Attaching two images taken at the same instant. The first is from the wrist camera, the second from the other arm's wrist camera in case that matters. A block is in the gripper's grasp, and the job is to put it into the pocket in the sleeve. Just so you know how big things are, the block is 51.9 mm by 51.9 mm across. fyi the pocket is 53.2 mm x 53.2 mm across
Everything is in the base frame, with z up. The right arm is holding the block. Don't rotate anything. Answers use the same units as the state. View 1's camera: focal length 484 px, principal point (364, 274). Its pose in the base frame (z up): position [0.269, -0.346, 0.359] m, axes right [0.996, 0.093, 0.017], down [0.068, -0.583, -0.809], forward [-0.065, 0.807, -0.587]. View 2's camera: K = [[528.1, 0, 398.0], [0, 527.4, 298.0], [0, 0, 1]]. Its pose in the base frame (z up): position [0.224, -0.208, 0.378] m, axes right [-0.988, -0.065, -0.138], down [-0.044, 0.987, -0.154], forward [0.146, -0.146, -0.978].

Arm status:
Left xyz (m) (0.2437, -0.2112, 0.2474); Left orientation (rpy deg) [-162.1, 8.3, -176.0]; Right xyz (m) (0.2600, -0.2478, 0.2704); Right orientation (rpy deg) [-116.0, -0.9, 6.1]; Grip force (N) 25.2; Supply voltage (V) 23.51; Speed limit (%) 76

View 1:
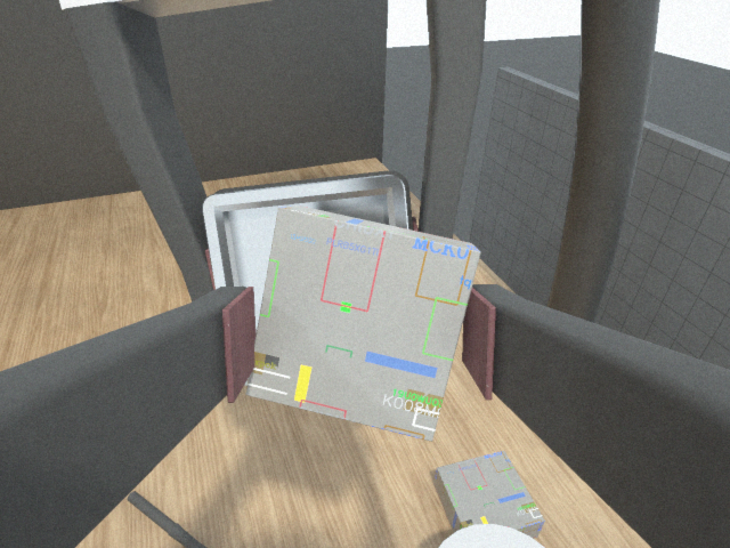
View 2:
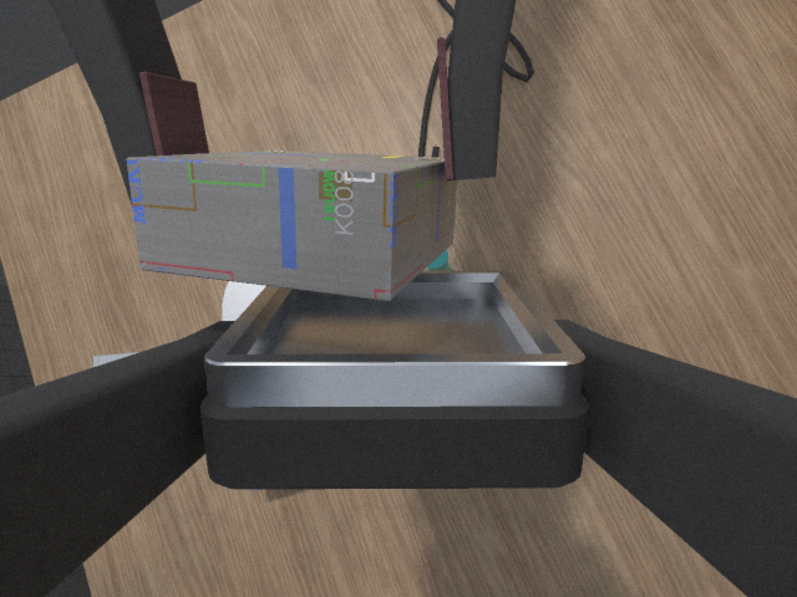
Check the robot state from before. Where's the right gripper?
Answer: (0.2600, -0.2478, 0.2704)
